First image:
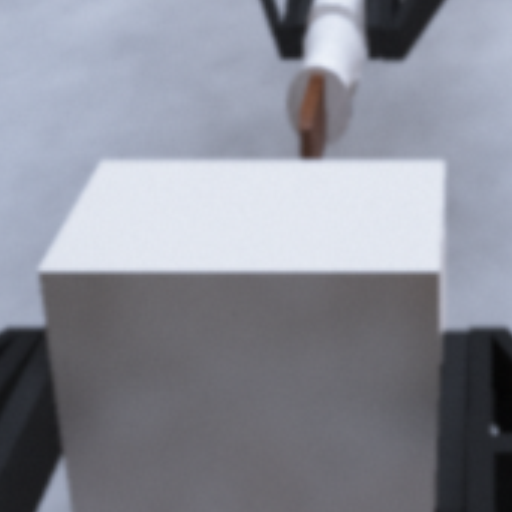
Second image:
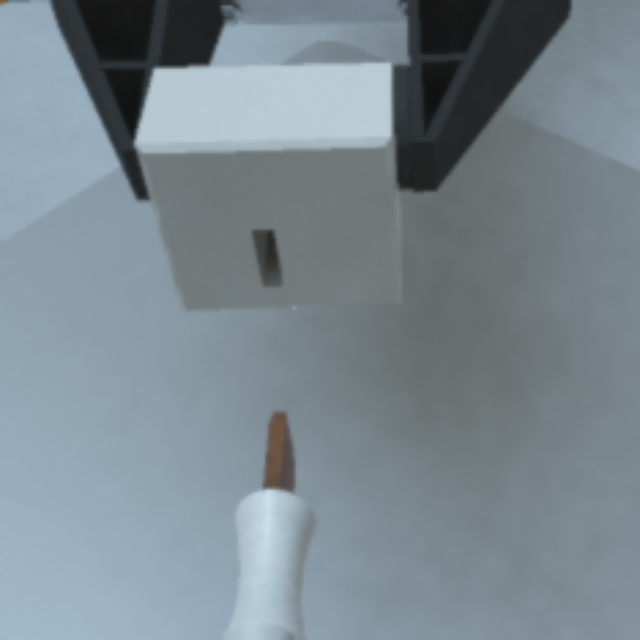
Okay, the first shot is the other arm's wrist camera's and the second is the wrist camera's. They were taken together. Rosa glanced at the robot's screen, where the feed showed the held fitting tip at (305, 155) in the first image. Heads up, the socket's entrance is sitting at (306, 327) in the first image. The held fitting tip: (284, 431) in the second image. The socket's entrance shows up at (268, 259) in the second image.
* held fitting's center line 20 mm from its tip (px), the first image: (326, 77)
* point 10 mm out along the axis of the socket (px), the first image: (319, 262)
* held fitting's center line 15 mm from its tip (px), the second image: (274, 549)
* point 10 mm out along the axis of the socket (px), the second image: (262, 314)
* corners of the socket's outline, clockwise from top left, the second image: (251, 229), (274, 228), (284, 286), (262, 287)
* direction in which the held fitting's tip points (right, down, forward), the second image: [-0.07, -0.73, 0.68]
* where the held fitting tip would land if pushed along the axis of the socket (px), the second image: (298, 252)
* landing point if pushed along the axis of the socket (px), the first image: (262, 318)

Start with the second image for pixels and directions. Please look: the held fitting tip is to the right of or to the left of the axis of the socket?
right

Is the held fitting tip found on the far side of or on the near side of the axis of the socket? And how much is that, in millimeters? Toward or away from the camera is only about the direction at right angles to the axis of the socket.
2 mm to the near side

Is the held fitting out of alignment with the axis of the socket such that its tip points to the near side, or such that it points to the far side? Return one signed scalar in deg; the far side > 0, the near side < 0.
0
